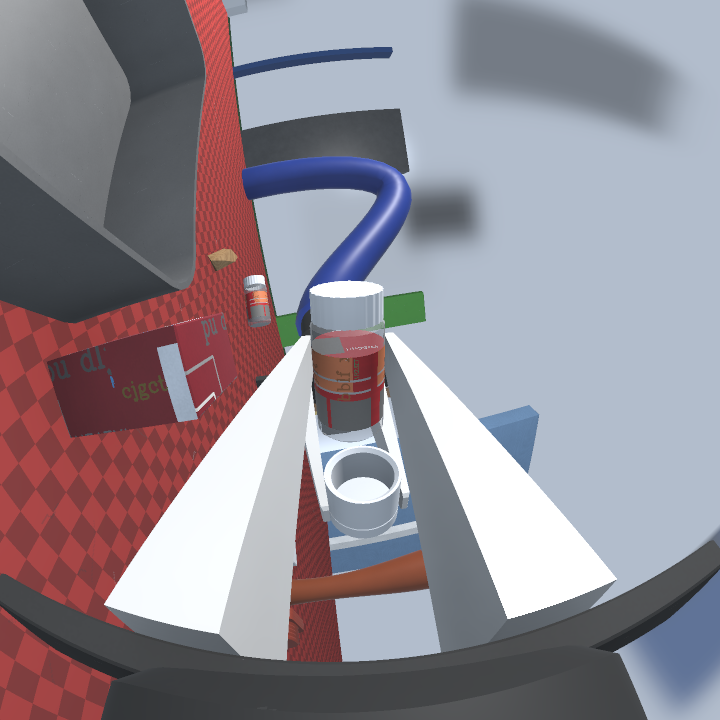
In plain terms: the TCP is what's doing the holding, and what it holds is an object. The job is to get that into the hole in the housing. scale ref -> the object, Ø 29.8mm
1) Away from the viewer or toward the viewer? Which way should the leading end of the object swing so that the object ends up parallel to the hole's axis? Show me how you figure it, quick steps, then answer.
Leading end at (350, 424)
50 mm back along its center line: (347, 321)
If it were straight, that would be at (347, 325)
The difference has a component of 4.5 px away from the viewer
At about 1.05 px/mm, that's 4.5 / 1.05 = 4.3 mm
Its back end leans asin(4.3 / 50) = 5° that way, so its leading end points toward the viewer
Answer: away

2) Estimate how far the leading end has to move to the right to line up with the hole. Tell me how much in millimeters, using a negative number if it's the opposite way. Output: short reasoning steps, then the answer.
Leading end at (350, 424), hole at (362, 472)
Gap along the axis ≈ 28.6 mm
Pushed straight in, it lands at (352, 465)
Its miss has a component of 10.1 px to the left
Scale that way ≈ 1.96 px/mm
Offset = 10.1 / 1.96 = 5.2 mm
Answer: +5.2

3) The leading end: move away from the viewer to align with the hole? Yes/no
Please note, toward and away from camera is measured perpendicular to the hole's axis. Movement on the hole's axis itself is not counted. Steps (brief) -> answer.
Leading end at (350, 424), hole at (362, 472)
Gap along the axis ≈ 28.6 mm
Pushed straight in, it lands at (352, 465)
Its miss has a component of 7.1 px away from the viewer
Scale that way ≈ 1.45 px/mm
Offset = 7.1 / 1.45 = 4.9 mm
Answer: no
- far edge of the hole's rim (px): (361, 450)
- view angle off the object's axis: 54 deg
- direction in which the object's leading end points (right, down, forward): [0.01, 0.90, 0.43]
